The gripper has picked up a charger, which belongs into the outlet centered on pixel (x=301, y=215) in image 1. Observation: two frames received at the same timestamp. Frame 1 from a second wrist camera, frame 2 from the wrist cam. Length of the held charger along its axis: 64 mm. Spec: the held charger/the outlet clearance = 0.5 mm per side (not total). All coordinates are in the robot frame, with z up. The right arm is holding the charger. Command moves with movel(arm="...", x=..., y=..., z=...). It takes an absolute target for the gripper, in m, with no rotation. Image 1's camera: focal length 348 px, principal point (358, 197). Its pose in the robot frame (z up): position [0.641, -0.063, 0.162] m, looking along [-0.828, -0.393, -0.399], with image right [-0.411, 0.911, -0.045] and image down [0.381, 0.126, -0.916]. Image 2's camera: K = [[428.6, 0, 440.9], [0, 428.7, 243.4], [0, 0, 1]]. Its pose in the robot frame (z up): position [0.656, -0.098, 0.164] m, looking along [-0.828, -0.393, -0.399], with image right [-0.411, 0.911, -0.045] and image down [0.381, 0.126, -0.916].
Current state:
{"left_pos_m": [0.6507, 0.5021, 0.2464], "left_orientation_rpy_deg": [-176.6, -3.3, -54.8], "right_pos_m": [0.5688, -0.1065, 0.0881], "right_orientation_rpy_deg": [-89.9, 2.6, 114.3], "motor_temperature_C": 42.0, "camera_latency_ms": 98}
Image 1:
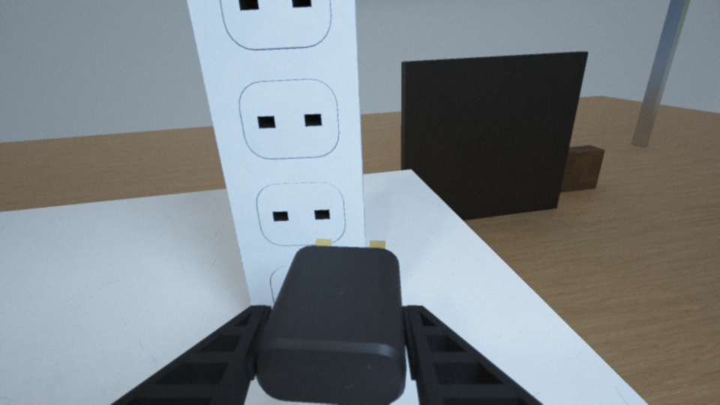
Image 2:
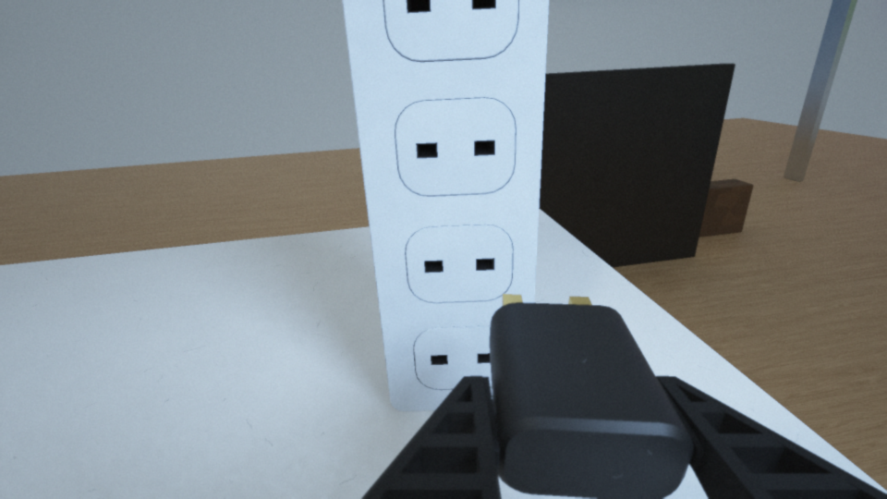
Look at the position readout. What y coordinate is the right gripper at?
-0.1065
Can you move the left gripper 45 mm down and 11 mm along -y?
movel(arm="left", x=0.6507, y=0.4911, z=0.2014)
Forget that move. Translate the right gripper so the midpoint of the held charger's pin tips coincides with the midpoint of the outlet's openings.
movel(arm="right", x=0.5437, y=-0.1477, z=0.0823)
